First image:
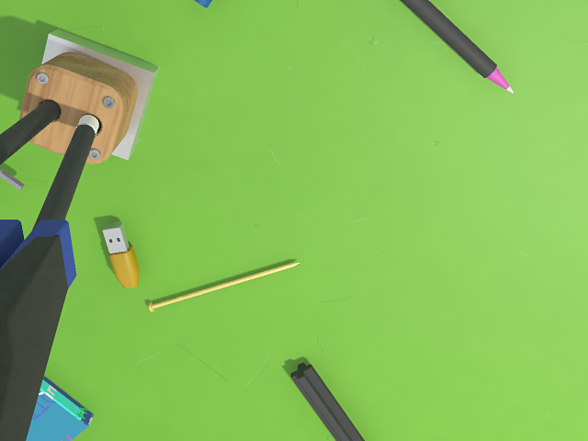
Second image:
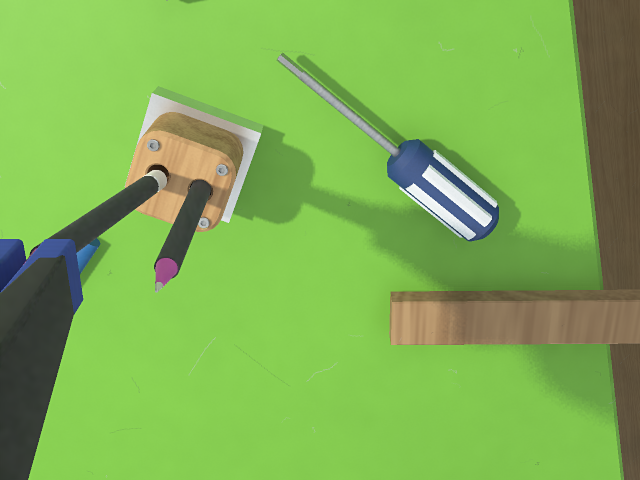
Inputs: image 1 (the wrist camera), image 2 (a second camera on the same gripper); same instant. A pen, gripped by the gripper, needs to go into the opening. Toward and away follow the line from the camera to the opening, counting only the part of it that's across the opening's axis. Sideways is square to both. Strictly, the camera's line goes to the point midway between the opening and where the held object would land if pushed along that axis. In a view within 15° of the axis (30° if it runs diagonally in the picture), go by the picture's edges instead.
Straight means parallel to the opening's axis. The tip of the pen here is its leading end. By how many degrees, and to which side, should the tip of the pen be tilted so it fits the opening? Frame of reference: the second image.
9° to the left
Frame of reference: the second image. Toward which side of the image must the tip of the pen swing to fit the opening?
Left
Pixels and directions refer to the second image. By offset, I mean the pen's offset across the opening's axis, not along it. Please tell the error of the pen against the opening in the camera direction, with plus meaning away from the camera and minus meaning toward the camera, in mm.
+0.9 mm
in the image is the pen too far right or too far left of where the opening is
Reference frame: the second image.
too far right
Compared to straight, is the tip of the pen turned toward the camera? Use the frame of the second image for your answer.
No
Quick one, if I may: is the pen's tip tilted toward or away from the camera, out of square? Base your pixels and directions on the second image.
Away
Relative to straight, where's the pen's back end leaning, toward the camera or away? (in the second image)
It's leaning toward the camera.
